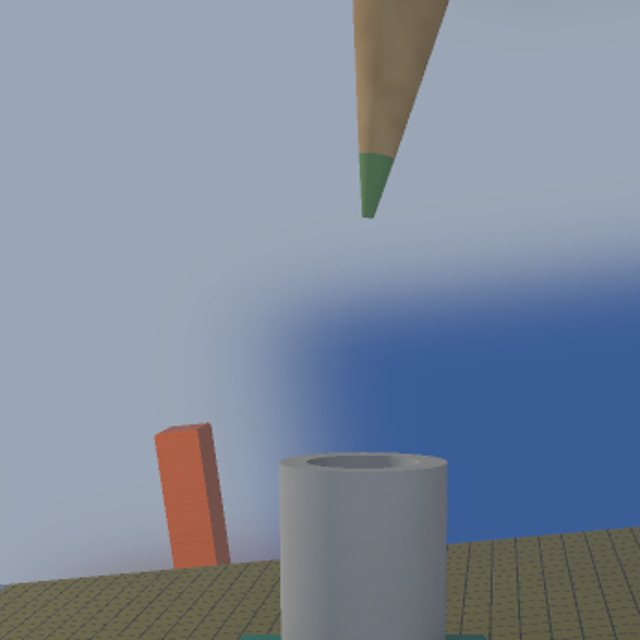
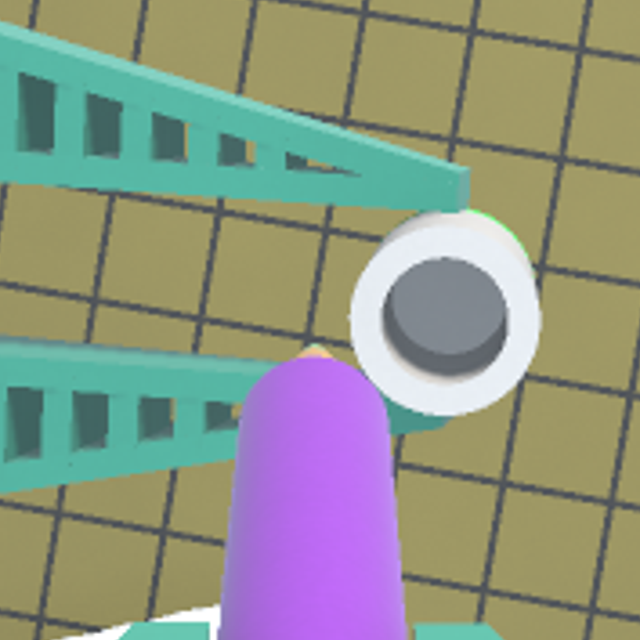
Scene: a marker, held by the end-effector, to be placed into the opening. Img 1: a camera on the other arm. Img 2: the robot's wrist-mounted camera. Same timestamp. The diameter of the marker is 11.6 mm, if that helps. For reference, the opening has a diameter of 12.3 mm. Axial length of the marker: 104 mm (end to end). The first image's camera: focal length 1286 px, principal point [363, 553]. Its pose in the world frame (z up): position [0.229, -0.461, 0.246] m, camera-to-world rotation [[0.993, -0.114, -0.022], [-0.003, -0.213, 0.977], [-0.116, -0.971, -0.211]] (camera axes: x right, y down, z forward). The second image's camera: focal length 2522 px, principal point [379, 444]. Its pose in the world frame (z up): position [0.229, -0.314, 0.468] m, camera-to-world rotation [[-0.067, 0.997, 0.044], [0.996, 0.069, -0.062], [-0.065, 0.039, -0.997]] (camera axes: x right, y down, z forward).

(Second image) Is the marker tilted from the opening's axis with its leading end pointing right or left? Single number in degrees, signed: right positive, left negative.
-4
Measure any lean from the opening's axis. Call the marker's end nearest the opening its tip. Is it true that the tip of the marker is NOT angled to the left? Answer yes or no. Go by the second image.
no
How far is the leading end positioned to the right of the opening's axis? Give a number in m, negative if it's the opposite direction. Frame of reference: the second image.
-0.0107
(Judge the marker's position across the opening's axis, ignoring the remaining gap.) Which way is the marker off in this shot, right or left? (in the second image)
It's off to the left.
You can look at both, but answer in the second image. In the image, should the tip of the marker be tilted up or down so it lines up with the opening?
down
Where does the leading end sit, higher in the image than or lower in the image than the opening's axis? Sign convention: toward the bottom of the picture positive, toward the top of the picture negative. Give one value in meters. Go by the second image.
-0.0002
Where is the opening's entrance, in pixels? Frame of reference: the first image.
[363, 461]
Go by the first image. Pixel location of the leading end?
[367, 217]
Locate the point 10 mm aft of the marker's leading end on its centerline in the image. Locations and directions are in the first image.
[383, 111]
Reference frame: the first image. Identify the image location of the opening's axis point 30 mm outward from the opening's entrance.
[363, 173]
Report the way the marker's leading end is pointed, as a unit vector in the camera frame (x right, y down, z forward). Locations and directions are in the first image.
[-0.15, 0.98, 0.11]
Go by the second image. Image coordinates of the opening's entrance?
[444, 321]
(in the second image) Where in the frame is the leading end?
[314, 349]
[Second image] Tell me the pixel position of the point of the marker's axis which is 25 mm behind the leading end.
[313, 437]
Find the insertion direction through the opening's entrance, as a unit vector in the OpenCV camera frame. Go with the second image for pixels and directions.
[0.05, -0.16, 0.99]
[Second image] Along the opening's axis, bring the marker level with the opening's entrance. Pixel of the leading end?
[333, 318]
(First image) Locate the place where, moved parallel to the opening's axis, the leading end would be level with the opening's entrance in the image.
[367, 474]
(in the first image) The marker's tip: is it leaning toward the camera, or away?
toward
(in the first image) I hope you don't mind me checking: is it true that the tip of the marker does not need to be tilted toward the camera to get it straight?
Yes
